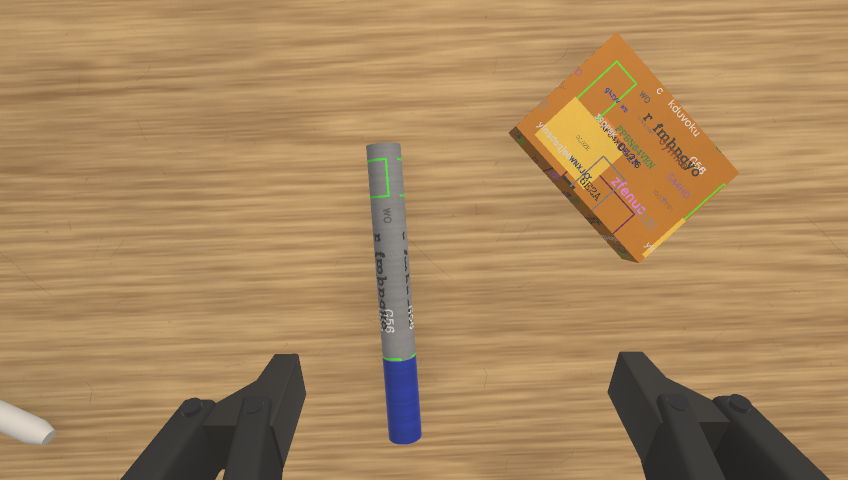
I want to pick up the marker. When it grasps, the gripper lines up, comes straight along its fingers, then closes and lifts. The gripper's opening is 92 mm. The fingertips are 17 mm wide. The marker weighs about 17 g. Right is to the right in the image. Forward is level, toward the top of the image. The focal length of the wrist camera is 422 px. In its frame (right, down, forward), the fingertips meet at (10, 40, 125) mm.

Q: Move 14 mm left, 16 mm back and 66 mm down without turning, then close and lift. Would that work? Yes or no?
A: No

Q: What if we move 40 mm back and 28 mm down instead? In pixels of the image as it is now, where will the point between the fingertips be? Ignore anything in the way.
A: (451, 451)

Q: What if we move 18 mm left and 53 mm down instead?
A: (404, 325)
